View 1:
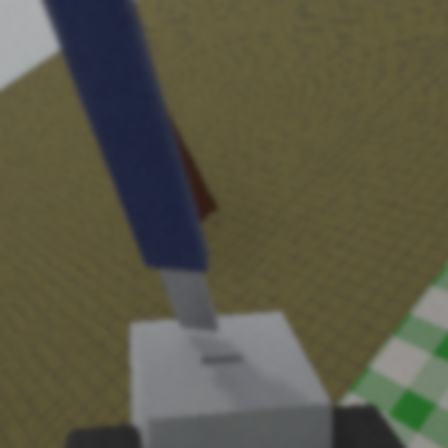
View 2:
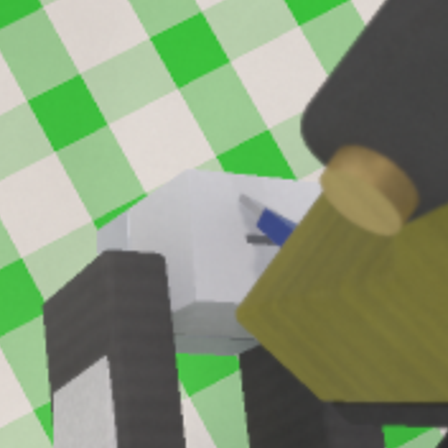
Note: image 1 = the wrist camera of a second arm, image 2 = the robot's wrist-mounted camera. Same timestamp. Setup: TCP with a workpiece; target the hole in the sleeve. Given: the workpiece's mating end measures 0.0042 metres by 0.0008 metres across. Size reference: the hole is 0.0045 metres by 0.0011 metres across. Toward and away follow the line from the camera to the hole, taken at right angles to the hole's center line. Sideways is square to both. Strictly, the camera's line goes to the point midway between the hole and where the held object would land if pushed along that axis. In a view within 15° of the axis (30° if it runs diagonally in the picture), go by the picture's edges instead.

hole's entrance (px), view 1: (221, 359)
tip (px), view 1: (199, 326)
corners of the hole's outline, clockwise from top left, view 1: (200, 357), (241, 354), (243, 361), (202, 364)
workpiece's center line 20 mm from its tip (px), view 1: (164, 222)
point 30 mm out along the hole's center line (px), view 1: (217, 79)
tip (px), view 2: (256, 204)
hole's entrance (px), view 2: (263, 240)
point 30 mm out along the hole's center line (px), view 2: (429, 147)
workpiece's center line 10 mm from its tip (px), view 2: (278, 223)
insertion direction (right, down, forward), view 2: [-0.44, 0.19, 0.88]
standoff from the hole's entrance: 2 mm
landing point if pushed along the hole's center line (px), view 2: (248, 209)
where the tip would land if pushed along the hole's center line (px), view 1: (200, 340)
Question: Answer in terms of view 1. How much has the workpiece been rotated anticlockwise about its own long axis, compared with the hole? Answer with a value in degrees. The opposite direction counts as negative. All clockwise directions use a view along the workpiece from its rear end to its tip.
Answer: -22
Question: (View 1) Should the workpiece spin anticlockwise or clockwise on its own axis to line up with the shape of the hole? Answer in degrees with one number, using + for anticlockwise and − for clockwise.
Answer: 22
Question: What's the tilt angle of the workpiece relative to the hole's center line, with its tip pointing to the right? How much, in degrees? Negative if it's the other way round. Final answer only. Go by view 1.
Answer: 9
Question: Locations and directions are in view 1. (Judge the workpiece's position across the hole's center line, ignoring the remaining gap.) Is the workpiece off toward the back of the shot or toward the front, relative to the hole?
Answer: Toward the back
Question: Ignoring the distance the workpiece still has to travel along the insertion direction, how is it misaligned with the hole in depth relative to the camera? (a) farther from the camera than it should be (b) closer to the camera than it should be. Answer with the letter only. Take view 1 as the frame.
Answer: a
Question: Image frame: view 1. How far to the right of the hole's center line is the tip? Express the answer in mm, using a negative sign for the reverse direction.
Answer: -2
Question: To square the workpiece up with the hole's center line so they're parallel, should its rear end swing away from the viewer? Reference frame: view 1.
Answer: yes
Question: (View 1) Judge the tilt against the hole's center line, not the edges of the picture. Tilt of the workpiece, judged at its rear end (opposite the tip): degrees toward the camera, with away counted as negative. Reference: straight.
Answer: 33°
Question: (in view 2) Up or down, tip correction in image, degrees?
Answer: Down 17°
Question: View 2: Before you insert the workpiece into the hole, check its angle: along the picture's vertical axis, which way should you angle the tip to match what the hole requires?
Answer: Down
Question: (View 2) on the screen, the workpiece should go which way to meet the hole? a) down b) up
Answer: a
